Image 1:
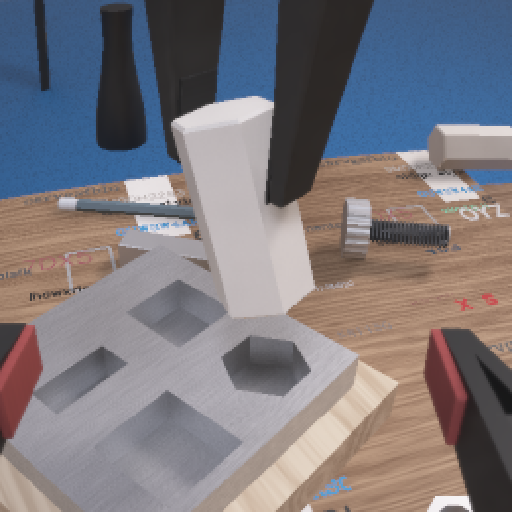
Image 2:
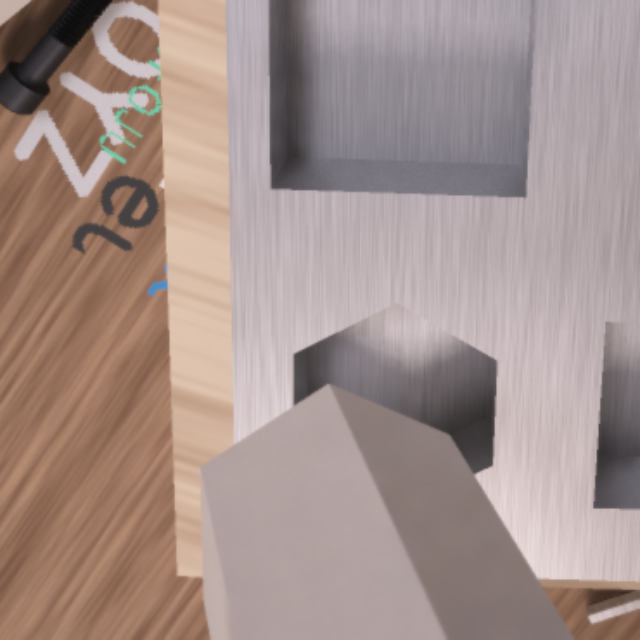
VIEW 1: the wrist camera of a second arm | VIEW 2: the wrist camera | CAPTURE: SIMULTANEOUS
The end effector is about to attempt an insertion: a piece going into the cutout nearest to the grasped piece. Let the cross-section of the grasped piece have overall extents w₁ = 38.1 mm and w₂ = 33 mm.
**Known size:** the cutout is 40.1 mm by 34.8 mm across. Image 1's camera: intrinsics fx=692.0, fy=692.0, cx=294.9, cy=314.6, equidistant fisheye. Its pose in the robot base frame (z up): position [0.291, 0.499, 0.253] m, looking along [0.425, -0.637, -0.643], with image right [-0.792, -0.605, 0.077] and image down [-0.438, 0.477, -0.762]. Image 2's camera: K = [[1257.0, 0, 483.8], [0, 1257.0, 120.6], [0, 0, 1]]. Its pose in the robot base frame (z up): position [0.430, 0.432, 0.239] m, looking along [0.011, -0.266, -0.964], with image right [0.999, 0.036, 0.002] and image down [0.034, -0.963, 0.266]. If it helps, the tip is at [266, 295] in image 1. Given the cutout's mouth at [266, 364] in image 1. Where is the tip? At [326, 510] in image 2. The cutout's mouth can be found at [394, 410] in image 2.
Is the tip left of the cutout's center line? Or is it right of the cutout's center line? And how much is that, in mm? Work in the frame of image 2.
7.5 mm left
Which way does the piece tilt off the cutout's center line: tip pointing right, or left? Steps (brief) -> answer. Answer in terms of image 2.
Tip at [326, 510]
20 mm back along its center line: [359, 599]
If it were straight, that would be at [306, 606]
The difference has a component of 51.2 px right
At about 8.47 px/mm, that's 51.2 / 8.47 = 6.0 mm
Its back end leans asin(6.0 / 20) = 17° that way, so its tip points left
=> left
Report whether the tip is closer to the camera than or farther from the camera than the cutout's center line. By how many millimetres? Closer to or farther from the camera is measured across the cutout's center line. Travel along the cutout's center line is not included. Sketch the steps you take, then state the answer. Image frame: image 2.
Image 2: tip at [326, 510], cutout at [394, 410]
Image 1: tip at [266, 295], cutout at [266, 364]
Let g be the gap along the axis, d the offset away from image 2's camera, and s the offset to the right in image 2
s ≈ -7.5 mm
In image 2 it looks 14.0 mm out along the axis: 0.48 g + 0.88 d + 0.03 s = 14.0
In image 1 it looks 25.7 mm out along the axis: 0.72 g + 0.5 d + 0.49 s = 25.7
Solving: g = 47.6 mm, d = -9.8 mm
=> 9.8 mm closer
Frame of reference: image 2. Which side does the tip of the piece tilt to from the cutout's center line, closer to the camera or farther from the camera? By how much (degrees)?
4° farther
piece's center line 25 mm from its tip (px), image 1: [252, 236]
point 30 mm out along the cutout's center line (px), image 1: [269, 311]
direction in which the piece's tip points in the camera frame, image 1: [0.19, 0.85, 0.50]
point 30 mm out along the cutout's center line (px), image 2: [381, 508]
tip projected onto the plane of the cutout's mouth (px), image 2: [360, 351]
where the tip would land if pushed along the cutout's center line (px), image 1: [260, 384]
